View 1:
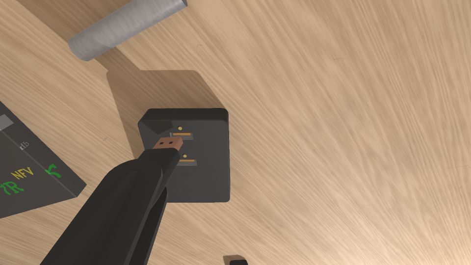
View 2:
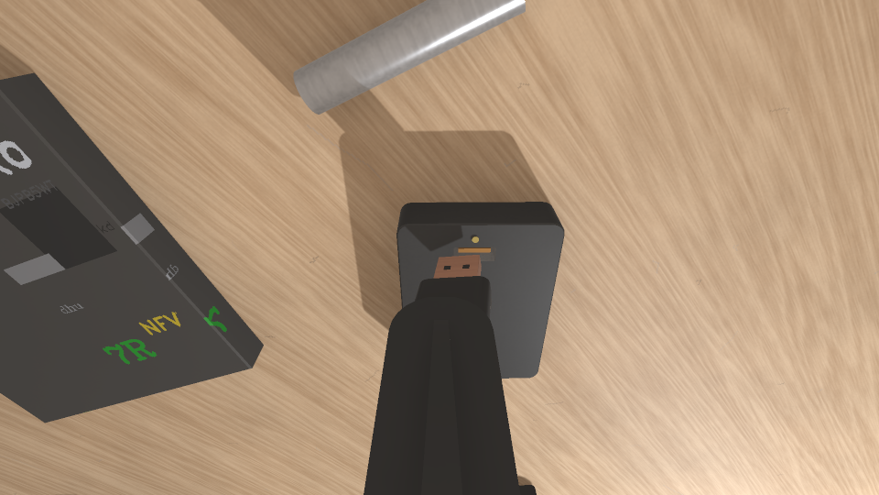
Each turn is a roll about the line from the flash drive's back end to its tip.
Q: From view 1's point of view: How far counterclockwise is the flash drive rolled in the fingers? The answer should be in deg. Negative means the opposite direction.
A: 10
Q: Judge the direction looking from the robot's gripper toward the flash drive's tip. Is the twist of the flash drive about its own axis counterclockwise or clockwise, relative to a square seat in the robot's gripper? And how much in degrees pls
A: counterclockwise, 10°
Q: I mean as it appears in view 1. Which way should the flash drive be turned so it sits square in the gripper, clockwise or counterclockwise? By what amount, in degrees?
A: clockwise, 10°
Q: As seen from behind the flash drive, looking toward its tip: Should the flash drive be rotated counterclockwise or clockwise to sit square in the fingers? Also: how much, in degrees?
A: clockwise, 10°
